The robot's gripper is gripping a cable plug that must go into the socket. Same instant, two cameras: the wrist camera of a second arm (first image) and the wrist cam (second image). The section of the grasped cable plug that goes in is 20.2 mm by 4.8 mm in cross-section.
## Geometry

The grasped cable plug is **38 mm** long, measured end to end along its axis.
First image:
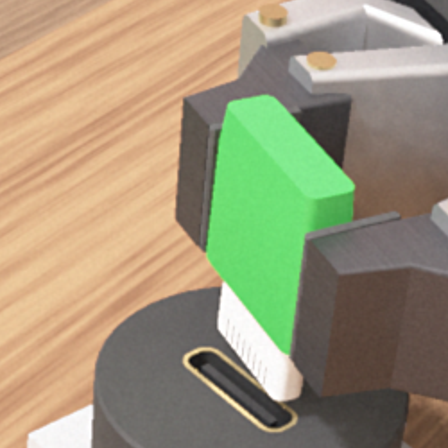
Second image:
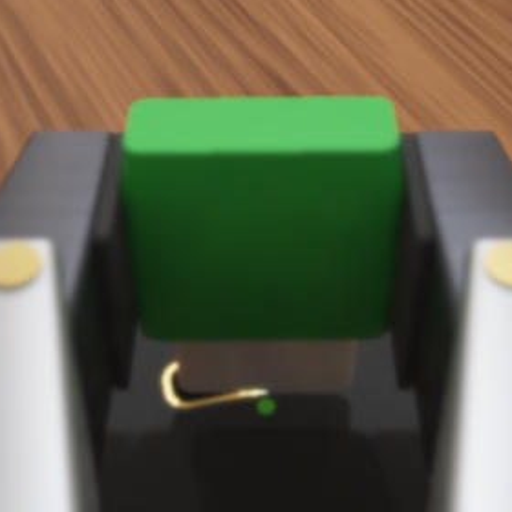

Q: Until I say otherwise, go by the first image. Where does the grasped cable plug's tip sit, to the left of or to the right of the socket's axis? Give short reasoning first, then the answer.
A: Tip at x=258, y=359, socket at x=239, y=389
Gap along the axis ≈ 3.7 mm
Pushed straight in, it lands at x=256, y=378
Its miss has a component of 15.2 px right
Scale that way ≈ 6.58 px/mm
Offset = 15.2 / 6.58 = 2.3 mm
Answer: right
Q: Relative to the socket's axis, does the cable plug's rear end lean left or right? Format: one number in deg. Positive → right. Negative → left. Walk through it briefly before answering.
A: Tip at x=258, y=359
30 mm back along its center line: x=282, y=193
If it were straight, that would be at x=278, y=193
The difference has a component of 4.1 px right
At about 7.12 px/mm, that's 4.1 / 7.12 = 0.6 mm
Its rear end leans asin(0.6 / 30) = 1° that way, so its tip points left
Answer: 1
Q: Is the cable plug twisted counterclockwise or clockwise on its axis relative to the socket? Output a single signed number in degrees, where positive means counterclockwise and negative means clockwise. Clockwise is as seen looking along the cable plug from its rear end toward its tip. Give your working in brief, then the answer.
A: Across its tip, its midline runs from x=244, y=363 to x=272, y=356
Matched to the socket, that would run from x=246, y=365 to x=270, y=354
So it's rolled about 13° clockwise
Answer: -13
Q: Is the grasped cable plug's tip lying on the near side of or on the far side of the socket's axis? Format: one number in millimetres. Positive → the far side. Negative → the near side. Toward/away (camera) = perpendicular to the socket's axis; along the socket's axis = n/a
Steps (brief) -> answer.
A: The first image: tip at x=258, y=359, socket at x=239, y=389
The second image: tip at x=265, y=375, socket at x=255, y=370
Let g be the gap along the axis, d the offset away from the first image's camera, and s the offset to the right in the first image
s ≈ 2.3 mm
In the first image it looks 4.7 mm out along the axis: 0.77 g + 0.64 d = 4.7
In the second image it looks -0.6 mm out along the axis: 0.6 g - 0.43 d - 0.67 s = -0.6
Solving: g = 3.7 mm, d = 2.9 mm
Answer: 2.9
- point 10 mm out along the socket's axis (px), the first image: x=245, y=337
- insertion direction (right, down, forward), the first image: [-0.09, 0.71, 0.70]
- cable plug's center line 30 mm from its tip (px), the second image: x=262, y=186
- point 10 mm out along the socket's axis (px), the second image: x=254, y=315
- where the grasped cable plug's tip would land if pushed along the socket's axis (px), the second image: x=265, y=394
